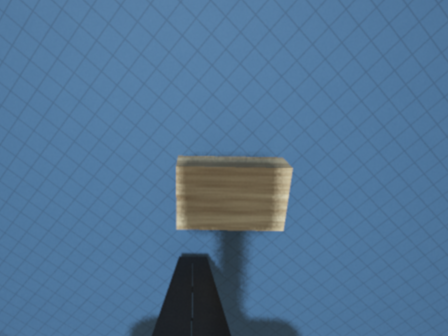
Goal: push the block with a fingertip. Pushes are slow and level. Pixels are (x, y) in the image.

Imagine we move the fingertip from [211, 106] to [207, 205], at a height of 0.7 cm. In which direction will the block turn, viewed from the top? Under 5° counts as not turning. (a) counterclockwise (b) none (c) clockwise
a
